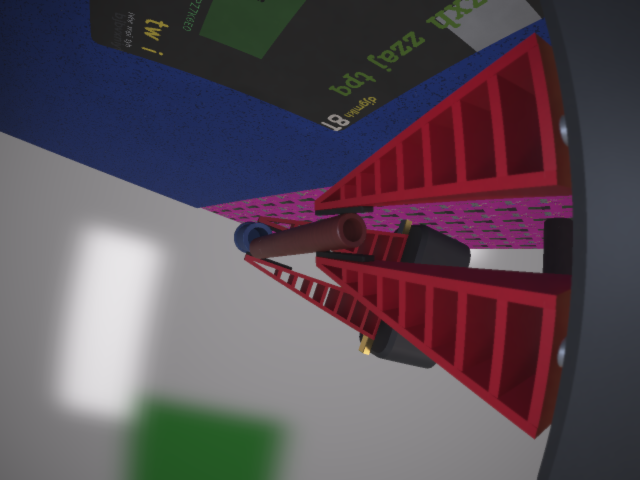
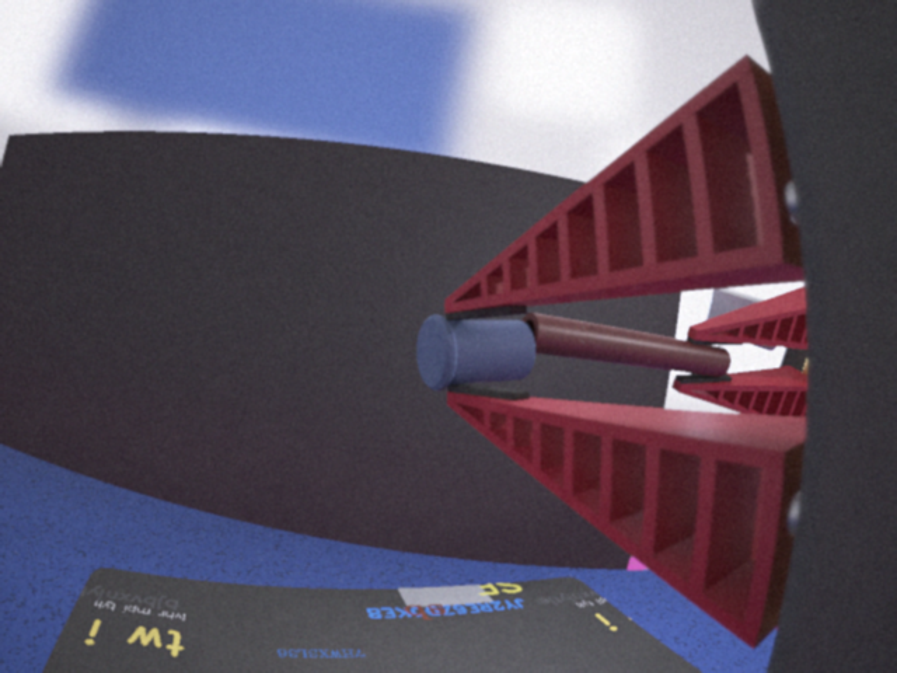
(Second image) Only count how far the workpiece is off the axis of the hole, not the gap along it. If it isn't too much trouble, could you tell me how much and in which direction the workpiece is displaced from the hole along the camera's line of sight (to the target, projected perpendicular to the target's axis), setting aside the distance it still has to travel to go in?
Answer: 2.2 mm toward the camera
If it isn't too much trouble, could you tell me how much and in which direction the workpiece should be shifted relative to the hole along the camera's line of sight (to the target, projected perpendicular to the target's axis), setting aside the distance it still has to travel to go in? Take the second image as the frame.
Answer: 2.2 mm away from the camera
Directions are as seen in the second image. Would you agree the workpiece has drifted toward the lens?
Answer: Yes
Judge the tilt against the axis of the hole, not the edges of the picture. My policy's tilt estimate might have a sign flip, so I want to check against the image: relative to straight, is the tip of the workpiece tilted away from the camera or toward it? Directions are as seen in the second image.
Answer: The tip is tilted away from the camera.
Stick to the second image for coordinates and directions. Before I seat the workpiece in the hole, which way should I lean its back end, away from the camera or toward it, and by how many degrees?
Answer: Away from the camera, by 5 degrees.
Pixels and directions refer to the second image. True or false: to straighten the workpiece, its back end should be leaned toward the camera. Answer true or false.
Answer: false
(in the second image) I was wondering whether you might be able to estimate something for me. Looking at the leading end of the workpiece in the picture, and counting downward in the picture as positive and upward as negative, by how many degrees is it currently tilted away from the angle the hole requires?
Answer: -8°
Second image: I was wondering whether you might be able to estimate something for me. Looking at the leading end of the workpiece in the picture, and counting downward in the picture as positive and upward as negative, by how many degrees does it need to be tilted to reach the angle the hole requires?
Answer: +8°
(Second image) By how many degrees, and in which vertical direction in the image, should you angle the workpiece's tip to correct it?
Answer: 8° down
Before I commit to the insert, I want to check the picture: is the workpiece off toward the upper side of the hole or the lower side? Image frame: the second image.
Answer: It's off toward the upper side in the picture.
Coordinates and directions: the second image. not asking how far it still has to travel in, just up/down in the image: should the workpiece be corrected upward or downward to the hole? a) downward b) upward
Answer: a
